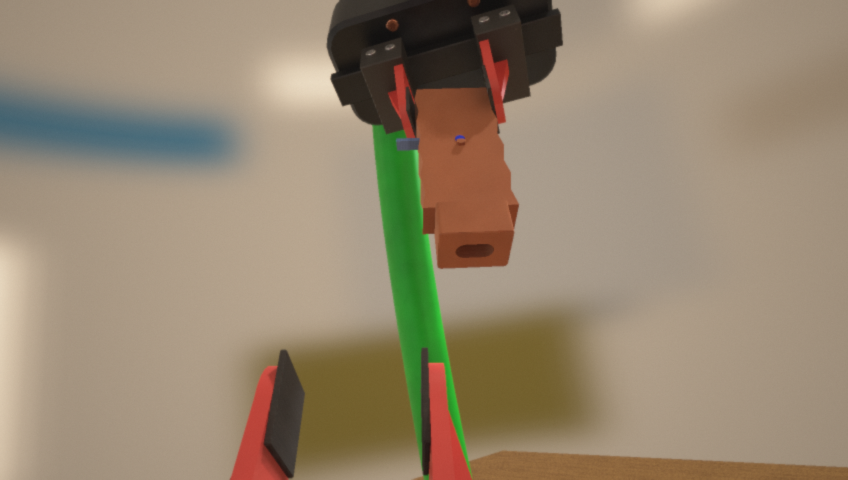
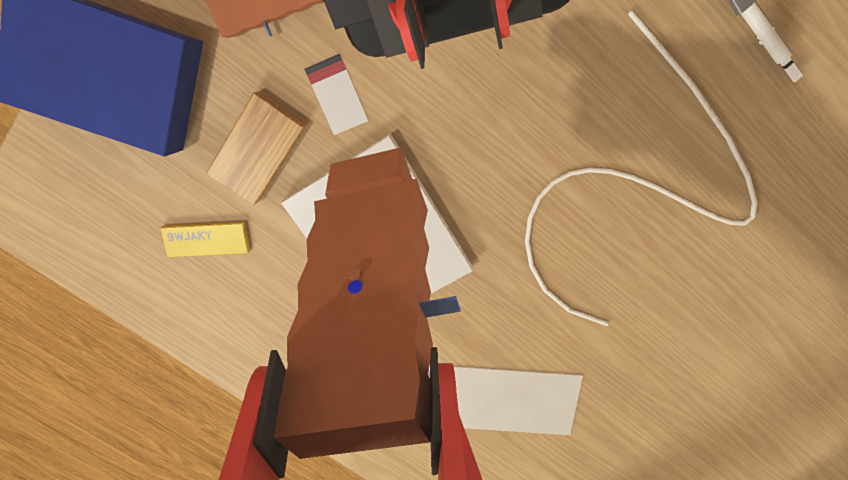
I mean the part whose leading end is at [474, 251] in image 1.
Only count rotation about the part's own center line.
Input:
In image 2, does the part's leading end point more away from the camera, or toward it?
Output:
Away
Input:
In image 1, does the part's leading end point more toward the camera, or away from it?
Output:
Toward
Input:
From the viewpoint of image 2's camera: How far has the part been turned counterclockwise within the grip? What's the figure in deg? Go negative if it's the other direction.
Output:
16
